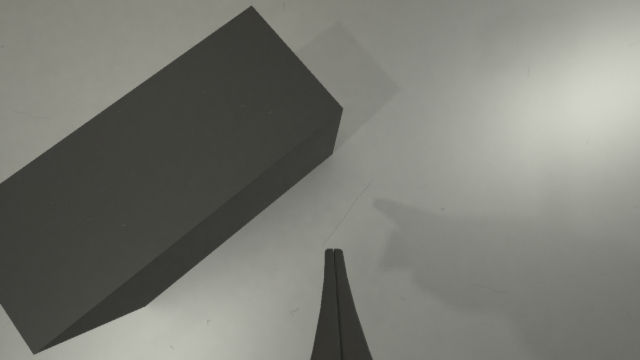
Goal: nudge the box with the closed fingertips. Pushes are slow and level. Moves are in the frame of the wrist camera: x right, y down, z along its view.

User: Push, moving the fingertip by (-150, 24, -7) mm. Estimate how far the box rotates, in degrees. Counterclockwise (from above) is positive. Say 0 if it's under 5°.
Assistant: -14
